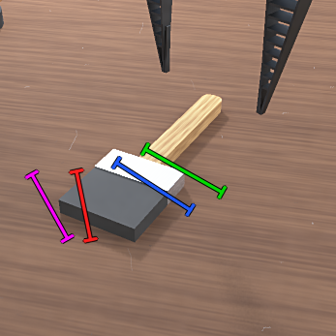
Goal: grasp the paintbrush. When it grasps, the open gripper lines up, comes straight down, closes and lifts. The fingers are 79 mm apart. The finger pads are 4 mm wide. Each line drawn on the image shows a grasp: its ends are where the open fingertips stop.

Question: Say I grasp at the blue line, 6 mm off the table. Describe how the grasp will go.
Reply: A finger hits the paintbrush on the way in.
